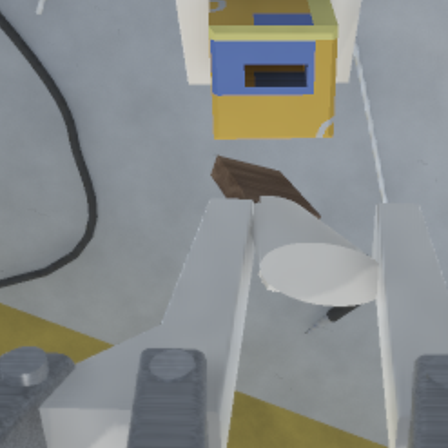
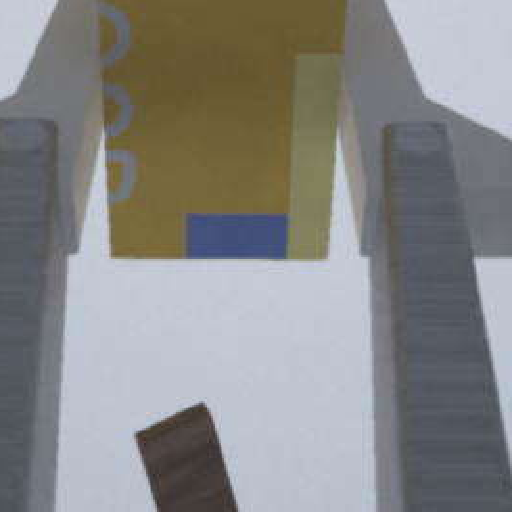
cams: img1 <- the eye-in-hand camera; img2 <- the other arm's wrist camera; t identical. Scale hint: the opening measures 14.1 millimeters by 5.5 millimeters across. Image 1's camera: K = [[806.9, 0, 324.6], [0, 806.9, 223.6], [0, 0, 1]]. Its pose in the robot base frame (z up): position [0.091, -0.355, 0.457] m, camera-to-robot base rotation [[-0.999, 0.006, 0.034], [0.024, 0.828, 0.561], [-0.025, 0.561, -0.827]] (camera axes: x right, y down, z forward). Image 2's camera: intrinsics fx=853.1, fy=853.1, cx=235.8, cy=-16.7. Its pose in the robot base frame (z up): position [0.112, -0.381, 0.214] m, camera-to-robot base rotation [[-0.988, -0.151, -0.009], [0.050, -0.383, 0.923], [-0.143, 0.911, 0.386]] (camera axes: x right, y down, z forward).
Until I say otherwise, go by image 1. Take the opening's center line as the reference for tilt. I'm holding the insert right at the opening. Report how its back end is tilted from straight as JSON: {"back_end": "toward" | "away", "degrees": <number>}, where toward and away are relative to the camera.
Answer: {"back_end": "toward", "degrees": 10}
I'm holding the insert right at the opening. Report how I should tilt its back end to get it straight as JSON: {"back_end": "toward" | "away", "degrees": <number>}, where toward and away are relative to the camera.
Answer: {"back_end": "away", "degrees": 10}
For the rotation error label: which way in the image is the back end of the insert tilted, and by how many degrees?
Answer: Right, 15°
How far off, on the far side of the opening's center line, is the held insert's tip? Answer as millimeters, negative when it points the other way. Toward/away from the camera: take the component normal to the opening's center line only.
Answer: -0.5
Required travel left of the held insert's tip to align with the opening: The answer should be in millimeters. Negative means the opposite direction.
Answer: -7.7
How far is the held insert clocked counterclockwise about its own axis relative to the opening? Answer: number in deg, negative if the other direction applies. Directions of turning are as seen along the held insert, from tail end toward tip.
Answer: -22
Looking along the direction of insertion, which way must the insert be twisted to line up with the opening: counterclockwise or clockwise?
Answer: counterclockwise
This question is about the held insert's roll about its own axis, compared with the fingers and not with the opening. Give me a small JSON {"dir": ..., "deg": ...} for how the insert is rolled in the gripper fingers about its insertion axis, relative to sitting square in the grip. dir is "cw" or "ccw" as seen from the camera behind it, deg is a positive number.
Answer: {"dir": "cw", "deg": 19}
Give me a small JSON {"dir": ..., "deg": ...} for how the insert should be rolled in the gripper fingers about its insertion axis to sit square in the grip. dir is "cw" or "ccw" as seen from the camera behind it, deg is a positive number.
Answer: {"dir": "ccw", "deg": 19}
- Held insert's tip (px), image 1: [245, 172]
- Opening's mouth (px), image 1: [276, 75]
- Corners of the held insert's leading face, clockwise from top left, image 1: [217, 155], [277, 170], [271, 188], [211, 173]
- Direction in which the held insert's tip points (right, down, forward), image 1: [-0.34, -0.38, 0.86]
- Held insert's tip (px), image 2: [172, 423]
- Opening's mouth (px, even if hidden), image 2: [223, 212]
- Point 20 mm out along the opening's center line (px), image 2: [221, 320]
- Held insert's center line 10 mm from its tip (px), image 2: [187, 474]
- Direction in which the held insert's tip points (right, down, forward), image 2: [-0.23, -0.95, -0.21]
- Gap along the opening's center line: 41.7 mm
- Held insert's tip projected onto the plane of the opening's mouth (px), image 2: [168, 212]
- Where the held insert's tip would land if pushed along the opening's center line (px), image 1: [241, 75]
